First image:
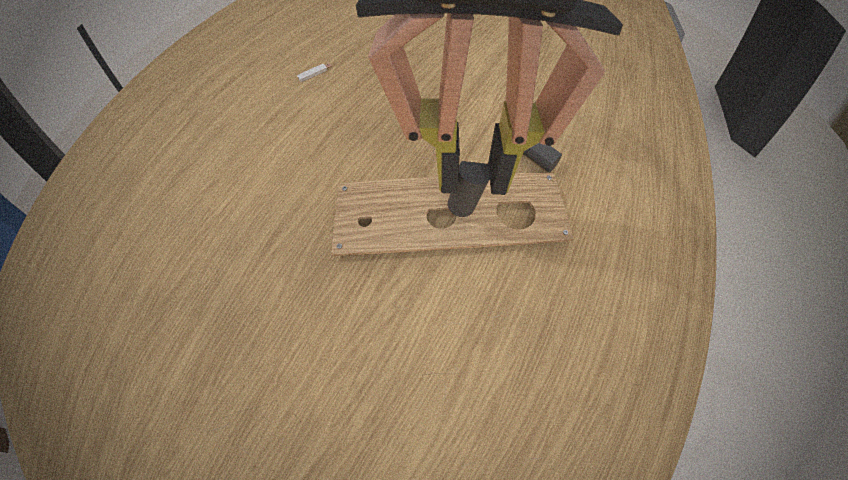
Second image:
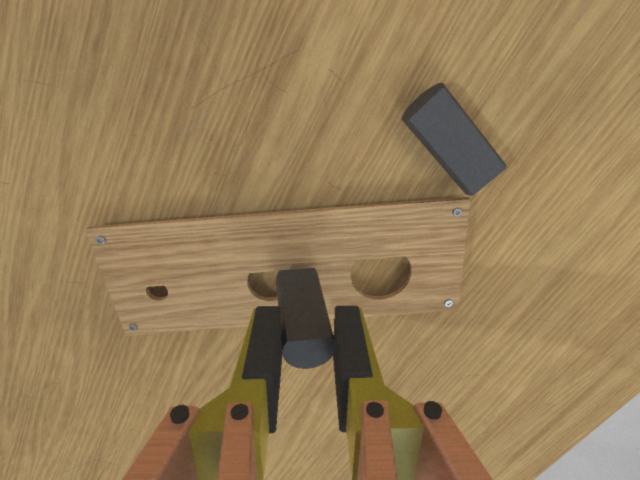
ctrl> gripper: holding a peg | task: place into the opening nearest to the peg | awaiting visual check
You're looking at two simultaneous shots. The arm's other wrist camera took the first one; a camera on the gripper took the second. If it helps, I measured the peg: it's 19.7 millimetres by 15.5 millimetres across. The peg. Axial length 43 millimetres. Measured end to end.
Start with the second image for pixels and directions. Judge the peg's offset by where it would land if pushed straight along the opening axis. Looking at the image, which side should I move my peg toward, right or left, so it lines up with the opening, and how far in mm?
Left, 13.0 mm
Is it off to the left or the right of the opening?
right
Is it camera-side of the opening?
Yes.
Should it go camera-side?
No.
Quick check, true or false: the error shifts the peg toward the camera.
True
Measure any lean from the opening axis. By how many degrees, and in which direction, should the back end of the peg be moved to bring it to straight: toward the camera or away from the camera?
5°, toward the camera
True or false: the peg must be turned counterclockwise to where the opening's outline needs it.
True
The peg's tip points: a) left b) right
a
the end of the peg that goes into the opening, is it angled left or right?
left
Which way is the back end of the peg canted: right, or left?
It's canted right.
